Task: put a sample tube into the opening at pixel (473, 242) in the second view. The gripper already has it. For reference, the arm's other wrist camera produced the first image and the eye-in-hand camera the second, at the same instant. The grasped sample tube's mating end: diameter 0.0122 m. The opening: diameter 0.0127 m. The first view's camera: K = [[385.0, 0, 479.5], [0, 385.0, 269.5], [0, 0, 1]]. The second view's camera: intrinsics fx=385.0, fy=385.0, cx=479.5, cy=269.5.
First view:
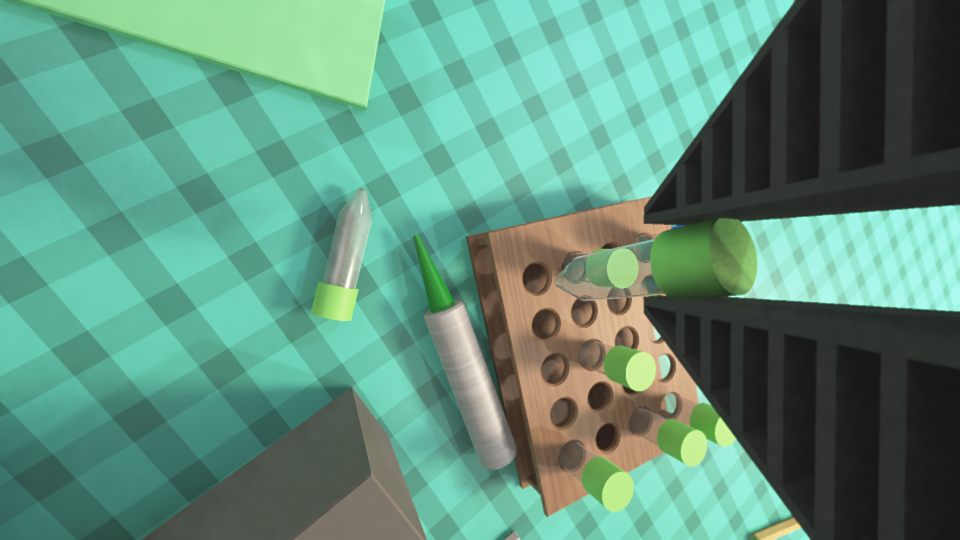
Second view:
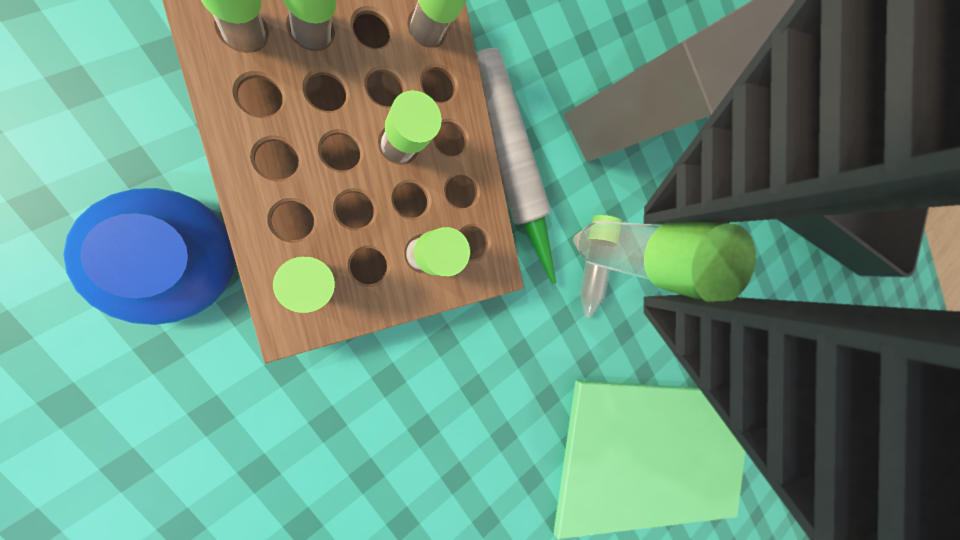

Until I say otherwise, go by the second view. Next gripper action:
Swing the sample tube's rear end 8 degrees toward the top of the picture and 6 degrees away from the viewer, pivoting on its leading end. Move the sample tube 2.8 mm toward the top of the picture and 17.2 mm toward the viewer. Then push it straight in.
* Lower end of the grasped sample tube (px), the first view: (558, 282)
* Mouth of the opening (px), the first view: (537, 278)
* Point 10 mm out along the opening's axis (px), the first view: (550, 279)
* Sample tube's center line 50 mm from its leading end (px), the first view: (734, 255)
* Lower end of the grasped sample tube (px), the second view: (577, 239)
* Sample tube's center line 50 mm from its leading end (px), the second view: (724, 264)
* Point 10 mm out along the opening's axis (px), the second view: (483, 241)
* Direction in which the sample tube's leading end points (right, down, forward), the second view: [-0.28, -0.16, 0.94]
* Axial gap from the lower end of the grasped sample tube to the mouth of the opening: 41.7 mm
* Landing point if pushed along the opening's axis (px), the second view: (514, 245)
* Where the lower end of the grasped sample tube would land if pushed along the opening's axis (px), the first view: (498, 277)

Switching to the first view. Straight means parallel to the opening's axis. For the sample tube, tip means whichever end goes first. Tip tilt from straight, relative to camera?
5° toward the camera.

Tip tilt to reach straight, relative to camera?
5° away from the camera.
